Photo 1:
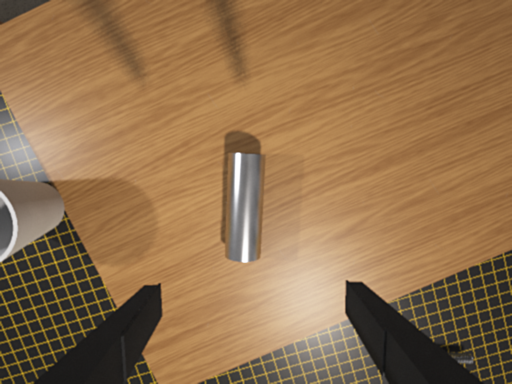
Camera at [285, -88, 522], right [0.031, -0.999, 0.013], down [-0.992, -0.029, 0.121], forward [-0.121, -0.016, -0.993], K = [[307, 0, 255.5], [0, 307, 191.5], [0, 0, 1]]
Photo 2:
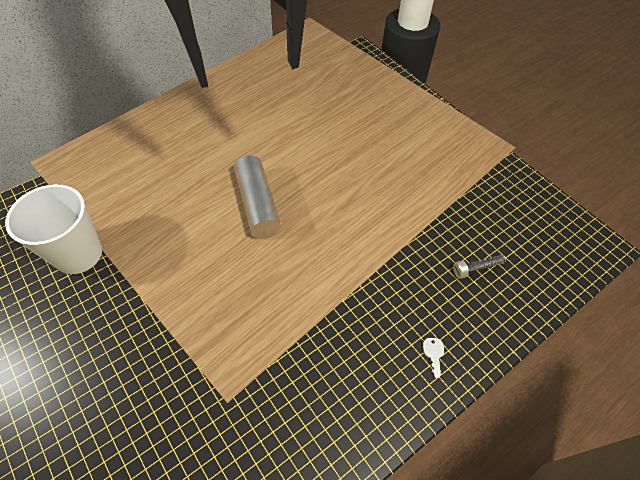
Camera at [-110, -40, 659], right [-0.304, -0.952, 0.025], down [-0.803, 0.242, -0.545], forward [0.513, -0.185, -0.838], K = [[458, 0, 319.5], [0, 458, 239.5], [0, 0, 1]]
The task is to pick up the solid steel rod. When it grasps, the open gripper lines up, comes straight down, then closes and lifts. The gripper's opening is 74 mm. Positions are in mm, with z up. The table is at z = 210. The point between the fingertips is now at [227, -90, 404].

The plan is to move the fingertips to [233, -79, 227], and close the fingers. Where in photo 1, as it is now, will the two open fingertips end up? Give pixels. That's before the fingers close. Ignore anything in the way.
[203, 208] and [279, 207]

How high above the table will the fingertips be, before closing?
17 mm

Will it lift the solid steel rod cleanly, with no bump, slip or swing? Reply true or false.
true
